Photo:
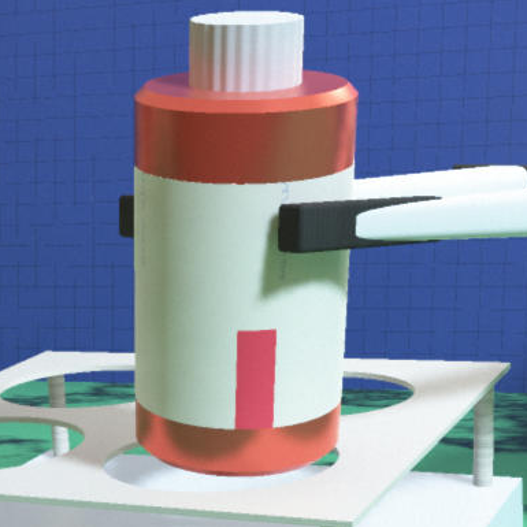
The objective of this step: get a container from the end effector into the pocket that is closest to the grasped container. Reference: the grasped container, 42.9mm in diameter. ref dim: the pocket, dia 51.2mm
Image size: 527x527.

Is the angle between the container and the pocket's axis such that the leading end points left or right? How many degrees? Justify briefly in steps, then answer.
Leading end at (236, 441)
50 mm back along its center line: (241, 208)
If it were straight, that would be at (226, 203)
The difference has a component of 15.0 px right
At about 5.02 px/mm, that's 15.0 / 5.02 = 3.0 mm
Its tail end leans asin(3.0 / 50) = 3° that way, so its leading end points left
Final answer: Left, 3 deg

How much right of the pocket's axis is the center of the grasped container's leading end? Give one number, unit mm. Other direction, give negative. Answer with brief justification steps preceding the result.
Leading end at (236, 441), pocket at (219, 457)
Gap along the axis ≈ 4.6 mm
Pushed straight in, it lands at (236, 461)
Its miss has a component of 17.5 px right
Scale that way ≈ 4.68 px/mm
Offset = 17.5 / 4.68 = 3.7 mm
Final answer: 3.7

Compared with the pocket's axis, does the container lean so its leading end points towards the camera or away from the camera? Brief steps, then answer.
If it were straight, the container would be seen about 75° from end-on
It's seen about 68° from end-on
Its tail end leans 75 - 68 = 7° towards the camera, so its leading end points away from the camera
Final answer: Away

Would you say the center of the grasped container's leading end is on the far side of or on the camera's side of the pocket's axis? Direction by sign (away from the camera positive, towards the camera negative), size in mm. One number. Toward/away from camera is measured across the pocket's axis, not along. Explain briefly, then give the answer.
Leading end at (236, 441), pocket at (219, 457)
Gap along the axis ≈ 4.6 mm
Pushed straight in, it lands at (236, 461)
Its miss has a component of 5.2 px towards the camera
Scale that way ≈ 1.24 px/mm
Offset = 5.2 / 1.24 = 4.2 mm
Final answer: -4.2

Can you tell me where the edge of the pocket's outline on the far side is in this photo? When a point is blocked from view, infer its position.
(218, 428)

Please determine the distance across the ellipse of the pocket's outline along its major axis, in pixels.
237 px

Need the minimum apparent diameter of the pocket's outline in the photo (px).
63 px

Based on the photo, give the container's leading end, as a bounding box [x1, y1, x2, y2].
[144, 409, 328, 477]

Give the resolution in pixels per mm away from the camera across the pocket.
1.2

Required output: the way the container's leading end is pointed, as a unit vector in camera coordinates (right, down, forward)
[0.04, 0.91, 0.41]

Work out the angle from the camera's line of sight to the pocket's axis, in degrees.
75 deg

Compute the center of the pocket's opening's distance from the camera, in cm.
32.8 cm
